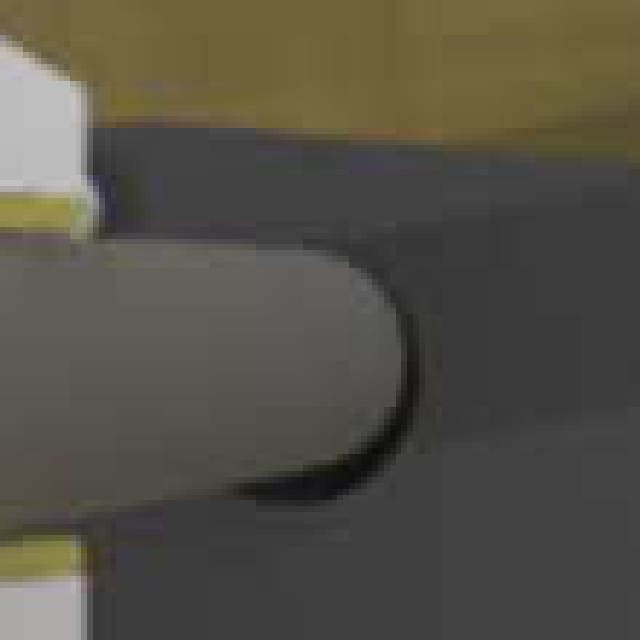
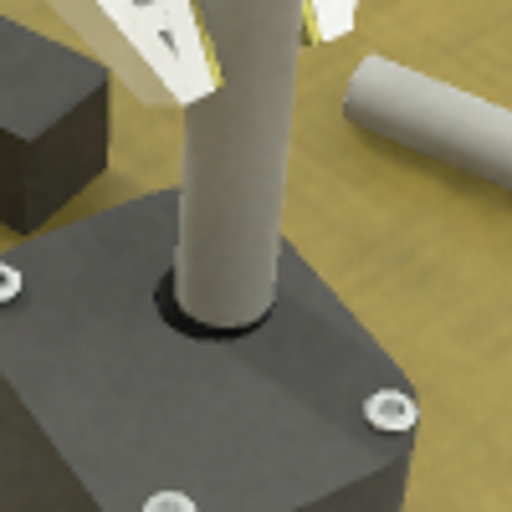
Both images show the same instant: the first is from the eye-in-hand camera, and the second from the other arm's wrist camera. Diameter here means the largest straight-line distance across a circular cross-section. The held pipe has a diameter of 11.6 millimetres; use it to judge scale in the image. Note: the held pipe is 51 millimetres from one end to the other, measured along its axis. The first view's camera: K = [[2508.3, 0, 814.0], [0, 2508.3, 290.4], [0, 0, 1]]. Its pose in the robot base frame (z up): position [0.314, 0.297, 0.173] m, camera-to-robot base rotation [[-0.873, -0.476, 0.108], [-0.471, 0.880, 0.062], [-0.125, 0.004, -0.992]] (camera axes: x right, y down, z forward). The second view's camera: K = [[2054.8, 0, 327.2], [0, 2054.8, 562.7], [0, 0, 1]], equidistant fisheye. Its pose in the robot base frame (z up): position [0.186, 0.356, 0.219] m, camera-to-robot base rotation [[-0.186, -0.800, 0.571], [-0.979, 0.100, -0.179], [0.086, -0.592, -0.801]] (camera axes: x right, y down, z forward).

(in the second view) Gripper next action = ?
Shift the held pipe 1 mm left. Then push it straight in.
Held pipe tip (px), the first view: (298, 357)
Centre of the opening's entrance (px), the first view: (291, 375)
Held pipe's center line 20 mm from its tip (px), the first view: (151, 369)
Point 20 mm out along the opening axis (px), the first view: (145, 391)
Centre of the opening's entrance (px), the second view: (213, 297)
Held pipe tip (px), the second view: (224, 291)
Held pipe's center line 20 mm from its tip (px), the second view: (234, 165)
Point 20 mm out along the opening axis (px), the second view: (222, 173)
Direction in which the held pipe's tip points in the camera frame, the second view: [-0.09, 0.59, 0.80]
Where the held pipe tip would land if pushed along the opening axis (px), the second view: (224, 298)
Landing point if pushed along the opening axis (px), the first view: (305, 357)

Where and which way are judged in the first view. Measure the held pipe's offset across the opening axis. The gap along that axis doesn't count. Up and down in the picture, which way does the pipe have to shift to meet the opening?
Down

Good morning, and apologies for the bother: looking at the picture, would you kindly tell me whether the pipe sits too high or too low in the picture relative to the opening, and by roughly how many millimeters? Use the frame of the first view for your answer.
Too high, by 1 mm
